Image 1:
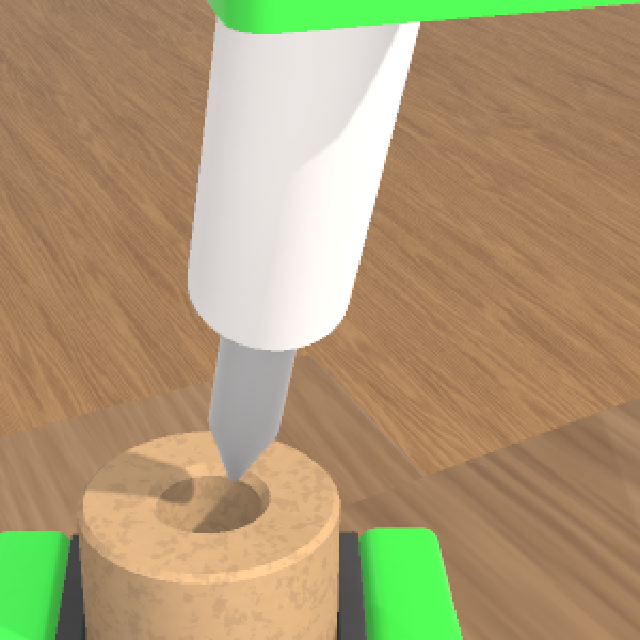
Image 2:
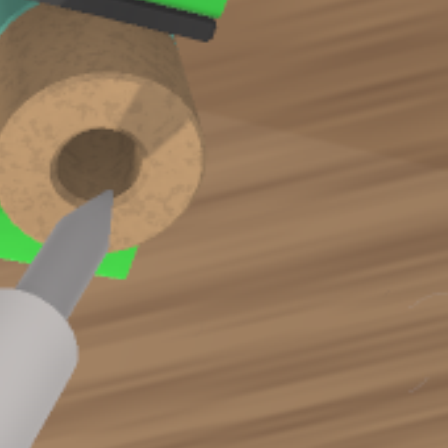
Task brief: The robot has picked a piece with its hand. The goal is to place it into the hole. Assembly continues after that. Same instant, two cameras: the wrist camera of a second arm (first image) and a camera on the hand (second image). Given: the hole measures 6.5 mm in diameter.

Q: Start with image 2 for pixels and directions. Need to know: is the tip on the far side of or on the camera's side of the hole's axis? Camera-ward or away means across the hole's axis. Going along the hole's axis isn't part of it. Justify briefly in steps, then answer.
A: Image 2: tip at [109, 193], hole at [99, 169]
Image 1: tip at [233, 477], hole at [208, 497]
Let g be the gap along the axis, d the offset away from image 2's camera, and s the offset to the right in image 2
s ≈ 0.4 mm
In image 2 it looks 1.9 mm out along the axis: 0.55 g + 0.84 d = 1.9
In image 1 it looks 1.2 mm out along the axis: 0.83 g + 0.22 d + 0.52 s = 1.2
Solving: g = 0.7 mm, d = 1.8 mm
Answer: Far side
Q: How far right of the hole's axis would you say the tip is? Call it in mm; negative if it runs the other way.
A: 0.4
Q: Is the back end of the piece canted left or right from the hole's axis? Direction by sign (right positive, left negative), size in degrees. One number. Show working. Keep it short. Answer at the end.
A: Tip at [109, 193]
20 mm back along its center line: [14, 346]
If it were straight, that would be at [143, 356]
The difference has a component of 124.9 px left
At about 14.82 px/mm, that's 124.9 / 14.82 = 8.4 mm
Its back end leans asin(8.4 / 20) = 25° that way, so its tip points right
Answer: -25
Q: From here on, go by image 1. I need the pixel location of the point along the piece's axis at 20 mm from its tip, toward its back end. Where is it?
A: [270, 275]
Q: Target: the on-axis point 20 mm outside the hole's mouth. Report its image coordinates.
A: [200, 200]
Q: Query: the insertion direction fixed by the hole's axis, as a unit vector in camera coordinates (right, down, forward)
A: [0.00, 0.88, 0.48]
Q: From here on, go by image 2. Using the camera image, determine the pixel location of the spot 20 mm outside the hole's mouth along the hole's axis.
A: [132, 329]
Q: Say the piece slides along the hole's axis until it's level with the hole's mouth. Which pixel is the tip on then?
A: [108, 188]
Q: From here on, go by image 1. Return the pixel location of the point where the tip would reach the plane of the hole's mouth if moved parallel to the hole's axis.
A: [234, 486]
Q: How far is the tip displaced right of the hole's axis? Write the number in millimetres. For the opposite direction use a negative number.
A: 1.6
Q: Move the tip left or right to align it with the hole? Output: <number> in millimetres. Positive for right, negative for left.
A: -1.6
